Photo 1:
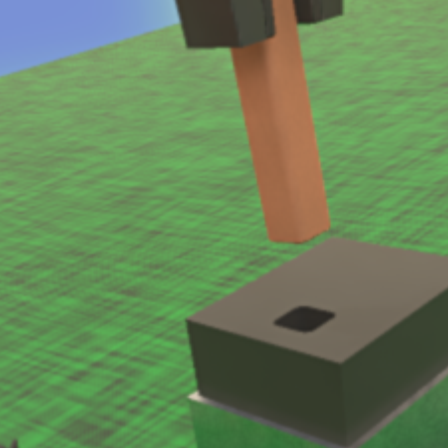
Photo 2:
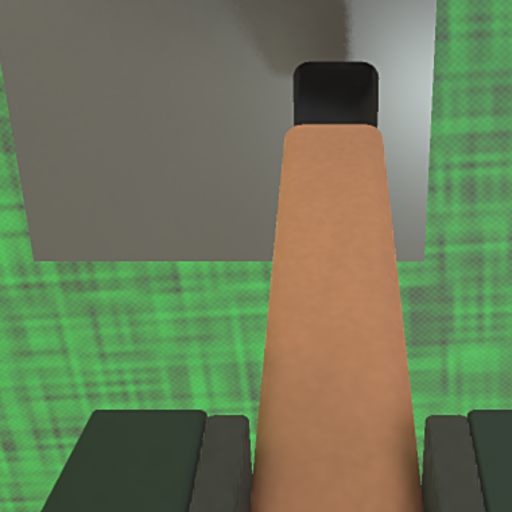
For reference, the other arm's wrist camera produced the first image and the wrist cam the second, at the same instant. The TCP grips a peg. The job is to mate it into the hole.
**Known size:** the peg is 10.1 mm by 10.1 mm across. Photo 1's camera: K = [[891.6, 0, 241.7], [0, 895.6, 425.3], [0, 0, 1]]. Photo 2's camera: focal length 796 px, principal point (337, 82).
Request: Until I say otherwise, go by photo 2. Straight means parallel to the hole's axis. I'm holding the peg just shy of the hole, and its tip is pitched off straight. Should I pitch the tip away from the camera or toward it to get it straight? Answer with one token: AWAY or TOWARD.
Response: AWAY
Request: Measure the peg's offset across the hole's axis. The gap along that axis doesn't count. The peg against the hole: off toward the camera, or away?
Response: toward the camera
